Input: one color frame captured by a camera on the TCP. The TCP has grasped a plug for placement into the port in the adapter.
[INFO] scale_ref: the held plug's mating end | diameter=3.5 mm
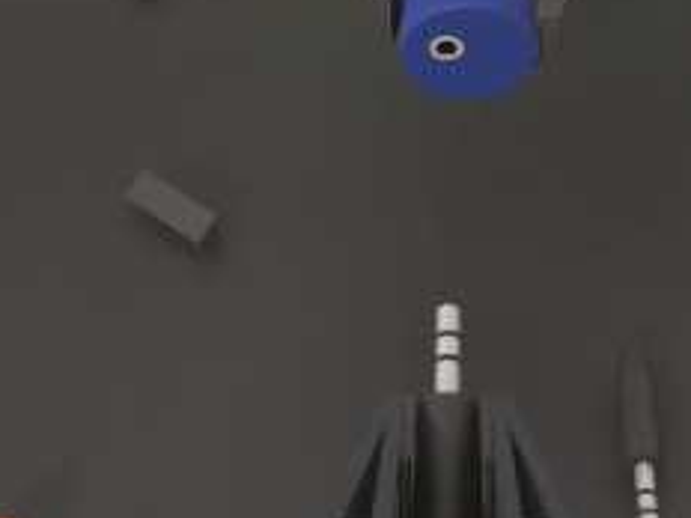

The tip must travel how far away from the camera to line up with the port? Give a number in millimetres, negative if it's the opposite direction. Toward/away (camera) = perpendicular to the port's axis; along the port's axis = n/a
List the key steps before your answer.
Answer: Tip at [448, 308], port at [446, 48]
Gap along the axis ≈ 53.0 mm
Pushed straight in, it lands at [449, 51]
Its miss has a component of 3.3 px away from the camera
Scale that way ≈ 3.6 px/mm
Offset = 3.3 / 3.6 = 0.9 mm
Final answer: -0.9

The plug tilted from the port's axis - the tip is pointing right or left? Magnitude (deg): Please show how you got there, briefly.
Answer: Tip at [448, 308]
20 mm back along its center line: [447, 451]
If it were straight, that would be at [448, 451]
The difference has a component of 0.9 px left
At about 7.61 px/mm, that's 0.9 / 7.61 = 0.1 mm
Its back end leans asin(0.1 / 20) = 0° that way
Final answer: 0°

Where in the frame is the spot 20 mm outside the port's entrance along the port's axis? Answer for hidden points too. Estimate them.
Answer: [445, 129]
